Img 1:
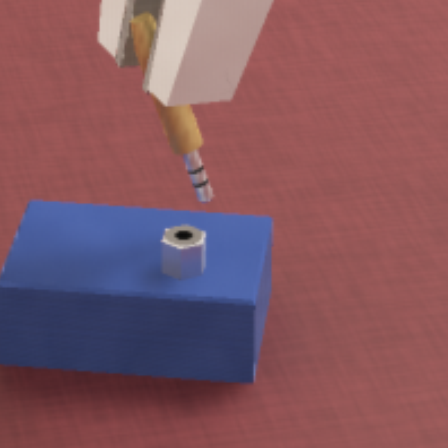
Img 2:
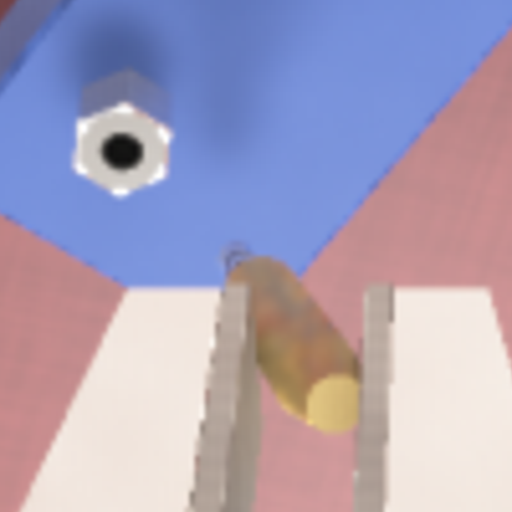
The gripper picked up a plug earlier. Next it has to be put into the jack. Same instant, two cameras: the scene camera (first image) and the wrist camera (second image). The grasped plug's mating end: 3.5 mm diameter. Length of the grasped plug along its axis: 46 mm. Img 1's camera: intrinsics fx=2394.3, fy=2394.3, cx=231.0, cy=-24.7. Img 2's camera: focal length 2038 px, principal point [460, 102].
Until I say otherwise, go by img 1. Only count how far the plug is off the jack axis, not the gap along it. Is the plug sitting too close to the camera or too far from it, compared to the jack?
Too far
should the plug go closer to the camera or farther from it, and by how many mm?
closer to the camera, 15.0 mm
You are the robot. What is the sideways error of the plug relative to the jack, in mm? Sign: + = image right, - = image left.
+4.9 mm
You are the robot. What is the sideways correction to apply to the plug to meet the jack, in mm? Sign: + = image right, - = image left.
-4.9 mm
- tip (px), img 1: [206, 199]
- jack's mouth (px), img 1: [183, 235]
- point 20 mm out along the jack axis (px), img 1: [184, 153]
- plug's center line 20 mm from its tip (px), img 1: [178, 122]
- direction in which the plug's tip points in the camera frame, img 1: [0.30, 0.87, 0.38]
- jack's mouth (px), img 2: [122, 151]
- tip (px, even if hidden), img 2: [235, 256]
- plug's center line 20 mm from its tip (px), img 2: [272, 311]
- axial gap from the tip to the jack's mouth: 0.0005 m
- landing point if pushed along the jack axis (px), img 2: [235, 254]
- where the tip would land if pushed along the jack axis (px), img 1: [206, 201]
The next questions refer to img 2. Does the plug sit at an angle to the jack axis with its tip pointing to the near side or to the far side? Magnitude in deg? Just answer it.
far side, 16.3°
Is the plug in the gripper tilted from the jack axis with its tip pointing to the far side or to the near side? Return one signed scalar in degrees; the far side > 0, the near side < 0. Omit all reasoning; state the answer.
16.3
